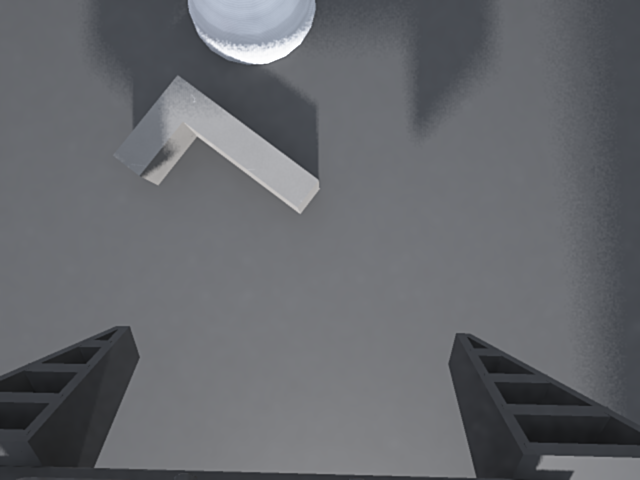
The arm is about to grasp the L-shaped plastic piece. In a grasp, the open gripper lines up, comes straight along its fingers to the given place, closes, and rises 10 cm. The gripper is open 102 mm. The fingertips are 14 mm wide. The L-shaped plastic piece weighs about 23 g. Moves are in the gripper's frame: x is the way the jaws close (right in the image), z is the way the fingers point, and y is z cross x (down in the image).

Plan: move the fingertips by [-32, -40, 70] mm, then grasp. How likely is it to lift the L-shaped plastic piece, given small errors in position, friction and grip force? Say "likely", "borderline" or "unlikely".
likely
